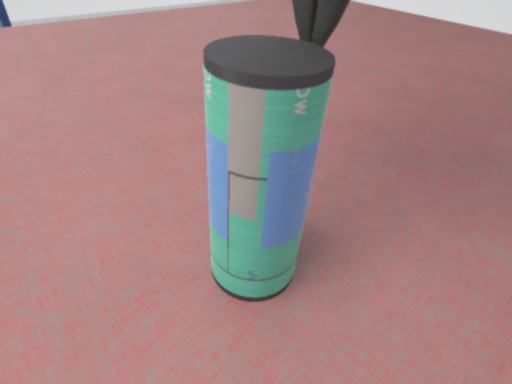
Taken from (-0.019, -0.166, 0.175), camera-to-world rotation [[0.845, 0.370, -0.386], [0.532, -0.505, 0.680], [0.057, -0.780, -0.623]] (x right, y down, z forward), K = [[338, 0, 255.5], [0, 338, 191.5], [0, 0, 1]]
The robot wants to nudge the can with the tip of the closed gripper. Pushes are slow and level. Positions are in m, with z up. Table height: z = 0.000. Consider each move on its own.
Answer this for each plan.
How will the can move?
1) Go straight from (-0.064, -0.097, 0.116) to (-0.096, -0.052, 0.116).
It starts to tip over.
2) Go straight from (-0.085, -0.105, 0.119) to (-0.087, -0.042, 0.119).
It starts to tip over.
